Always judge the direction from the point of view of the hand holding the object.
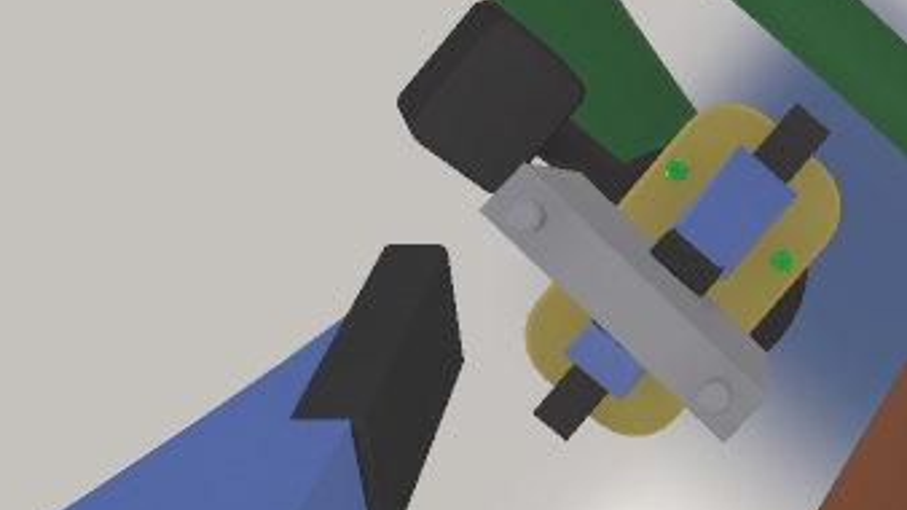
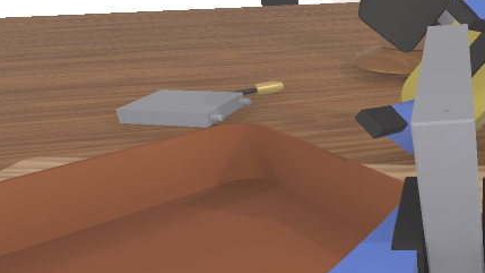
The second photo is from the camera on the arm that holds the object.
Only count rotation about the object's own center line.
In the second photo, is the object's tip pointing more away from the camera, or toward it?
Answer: Away
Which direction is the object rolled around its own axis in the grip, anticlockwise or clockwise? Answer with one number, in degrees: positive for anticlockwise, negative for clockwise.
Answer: 4
